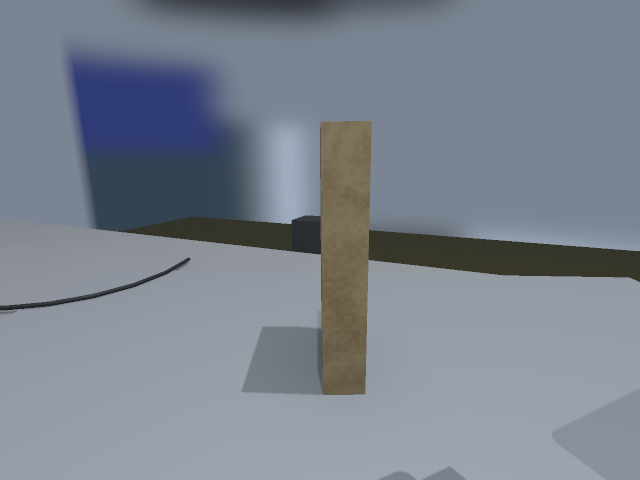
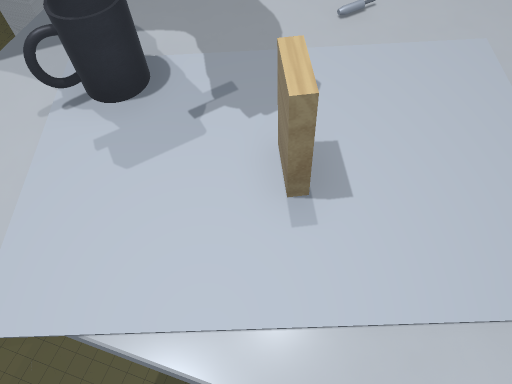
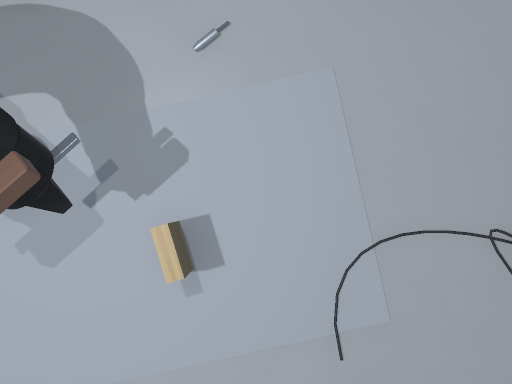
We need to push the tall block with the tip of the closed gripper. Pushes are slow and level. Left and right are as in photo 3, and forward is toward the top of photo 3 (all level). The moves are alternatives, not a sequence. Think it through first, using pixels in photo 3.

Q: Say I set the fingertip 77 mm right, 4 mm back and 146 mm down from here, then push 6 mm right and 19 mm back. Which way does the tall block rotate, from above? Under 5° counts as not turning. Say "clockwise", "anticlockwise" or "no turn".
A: Center of mass: (173, 250)
Path: (166, 209) to (171, 225)
The line of the push goes through the center of mass.
That leaves almost no lever to turn it.
Answer: no turn

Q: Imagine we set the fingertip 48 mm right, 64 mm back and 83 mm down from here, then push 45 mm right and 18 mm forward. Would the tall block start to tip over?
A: Center of mass: (173, 250)
Path: (131, 266) to (173, 249)
The push is 74 mm up, and the edge of the base is 9 mm past the center of mass.
Tipping takes table friction over about 0.1, and most tables have more.
Answer: Yes
